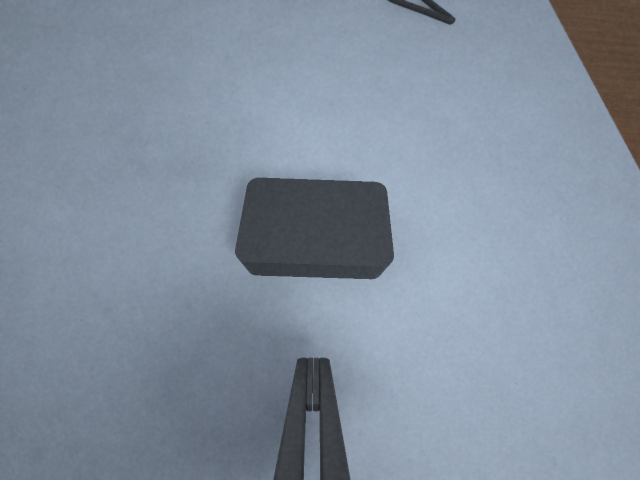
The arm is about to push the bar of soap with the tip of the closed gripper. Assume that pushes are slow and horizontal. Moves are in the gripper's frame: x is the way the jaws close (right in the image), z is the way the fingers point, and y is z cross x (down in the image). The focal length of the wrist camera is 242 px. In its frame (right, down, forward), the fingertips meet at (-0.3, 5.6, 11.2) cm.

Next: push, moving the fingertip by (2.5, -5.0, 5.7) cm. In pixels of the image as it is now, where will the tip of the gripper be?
(356, 217)

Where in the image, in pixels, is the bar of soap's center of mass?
(315, 228)

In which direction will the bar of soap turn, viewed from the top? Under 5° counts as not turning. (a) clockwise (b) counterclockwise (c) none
b

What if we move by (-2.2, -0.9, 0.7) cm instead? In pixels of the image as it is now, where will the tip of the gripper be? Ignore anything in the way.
(267, 334)
